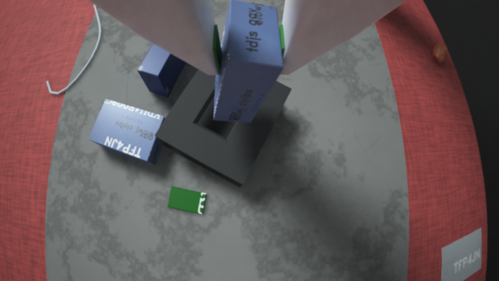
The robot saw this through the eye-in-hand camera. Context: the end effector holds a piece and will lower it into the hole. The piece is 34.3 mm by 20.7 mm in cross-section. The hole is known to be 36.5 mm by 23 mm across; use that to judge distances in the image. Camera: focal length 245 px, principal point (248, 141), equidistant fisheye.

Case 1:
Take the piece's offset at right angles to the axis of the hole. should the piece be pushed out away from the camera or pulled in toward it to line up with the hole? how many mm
pushed out away from the camera, 3 mm
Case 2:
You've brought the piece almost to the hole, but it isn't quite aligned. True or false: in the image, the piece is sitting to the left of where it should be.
False
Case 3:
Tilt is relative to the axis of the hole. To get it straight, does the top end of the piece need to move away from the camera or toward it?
Toward
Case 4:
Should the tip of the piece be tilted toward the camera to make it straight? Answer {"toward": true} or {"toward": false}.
{"toward": false}
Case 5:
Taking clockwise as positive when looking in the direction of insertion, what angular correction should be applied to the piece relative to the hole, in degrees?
28°
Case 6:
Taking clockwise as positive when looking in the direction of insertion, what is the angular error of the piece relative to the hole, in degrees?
-28°
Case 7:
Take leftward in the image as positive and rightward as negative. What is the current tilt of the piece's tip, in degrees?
7°
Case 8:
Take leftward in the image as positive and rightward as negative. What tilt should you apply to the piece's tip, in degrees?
-7°
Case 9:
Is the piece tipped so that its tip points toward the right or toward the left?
Its tip points toward the left.
